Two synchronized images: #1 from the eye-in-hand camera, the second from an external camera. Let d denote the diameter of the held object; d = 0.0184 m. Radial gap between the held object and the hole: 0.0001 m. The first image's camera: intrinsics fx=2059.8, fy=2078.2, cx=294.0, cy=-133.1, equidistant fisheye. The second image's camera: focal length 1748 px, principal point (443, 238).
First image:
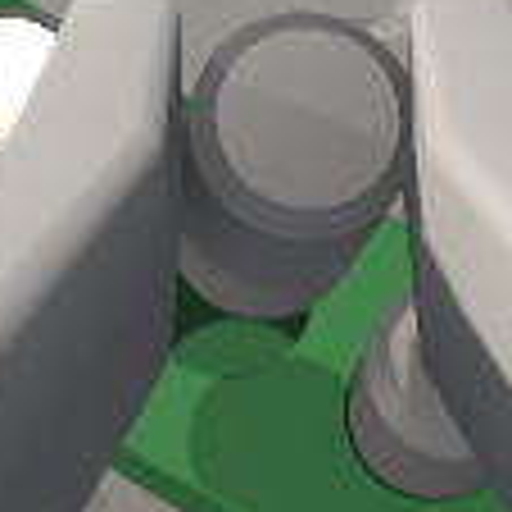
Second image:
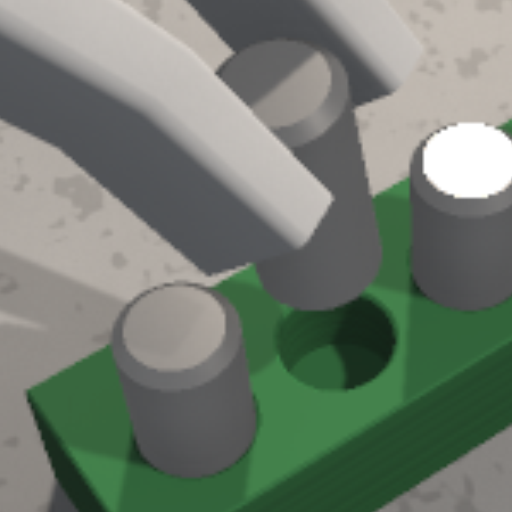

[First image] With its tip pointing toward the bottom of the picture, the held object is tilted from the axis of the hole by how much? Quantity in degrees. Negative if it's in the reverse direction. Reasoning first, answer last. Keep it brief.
Tip at (261, 227)
30 mm back along its center line: (293, 152)
If it were straight, that would be at (268, 129)
The difference has a component of 22.4 px toward the bottom of the picture
At about 11.59 px/mm, that's 22.4 / 11.59 = 1.9 mm
Its rear end leans asin(1.9 / 30) = 4° that way, so its tip points toward the top of the picture
Final answer: -4

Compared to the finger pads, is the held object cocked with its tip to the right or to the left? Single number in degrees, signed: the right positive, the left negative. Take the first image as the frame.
-6

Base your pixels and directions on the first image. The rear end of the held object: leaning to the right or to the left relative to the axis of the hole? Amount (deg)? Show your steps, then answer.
Tip at (261, 227)
30 mm back along its center line: (293, 152)
If it were straight, that would be at (268, 129)
The difference has a component of 25.5 px to the right
At about 12.11 px/mm, that's 25.5 / 12.11 = 2.1 mm
Its rear end leans asin(2.1 / 30) = 4° that way, so its tip points to the left
Final answer: right, 4 degrees

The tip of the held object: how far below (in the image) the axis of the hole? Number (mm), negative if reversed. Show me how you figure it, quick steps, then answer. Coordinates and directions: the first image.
Tip at (261, 227), hole at (229, 288)
Gap along the axis ≈ 23.8 mm
Pushed straight in, it lands at (257, 287)
Its miss has a component of 1.7 px toward the top of the picture
Scale that way ≈ 9.07 px/mm
Offset = 1.7 / 9.07 = 0.2 mm
Final answer: -0.2

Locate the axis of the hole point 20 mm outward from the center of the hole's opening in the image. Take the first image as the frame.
(230, 239)

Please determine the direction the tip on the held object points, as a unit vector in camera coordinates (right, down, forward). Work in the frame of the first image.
[-0.10, 0.37, 0.92]

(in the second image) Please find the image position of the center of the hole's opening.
(336, 338)

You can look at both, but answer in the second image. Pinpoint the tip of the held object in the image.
(320, 264)

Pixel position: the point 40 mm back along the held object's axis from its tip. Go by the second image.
(275, 89)

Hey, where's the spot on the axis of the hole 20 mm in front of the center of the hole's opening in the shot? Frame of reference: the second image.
(329, 264)

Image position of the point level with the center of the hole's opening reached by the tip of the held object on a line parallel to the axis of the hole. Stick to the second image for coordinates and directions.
(329, 353)
